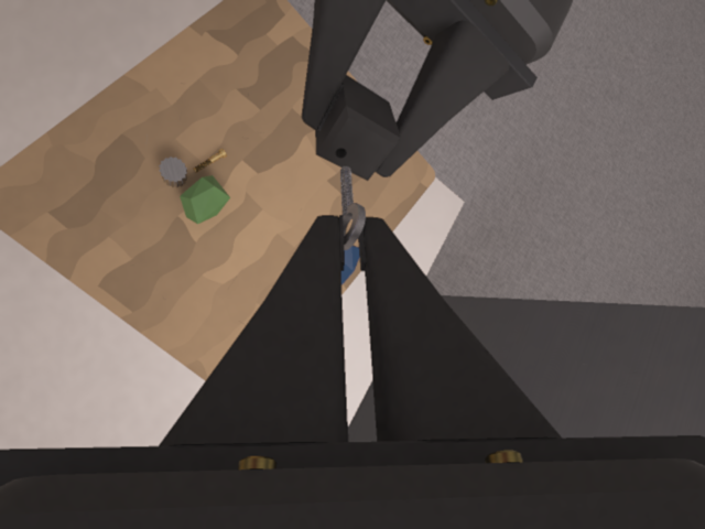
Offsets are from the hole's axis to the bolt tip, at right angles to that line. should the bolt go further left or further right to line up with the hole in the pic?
further left
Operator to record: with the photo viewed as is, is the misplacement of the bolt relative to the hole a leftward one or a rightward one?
Rightward
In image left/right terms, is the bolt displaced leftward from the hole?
No
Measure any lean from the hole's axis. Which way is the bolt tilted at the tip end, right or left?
Right
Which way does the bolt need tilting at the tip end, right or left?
Left
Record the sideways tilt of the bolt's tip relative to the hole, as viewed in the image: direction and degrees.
Right, 2°
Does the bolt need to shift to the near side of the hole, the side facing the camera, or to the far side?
near
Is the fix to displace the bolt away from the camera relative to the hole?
No
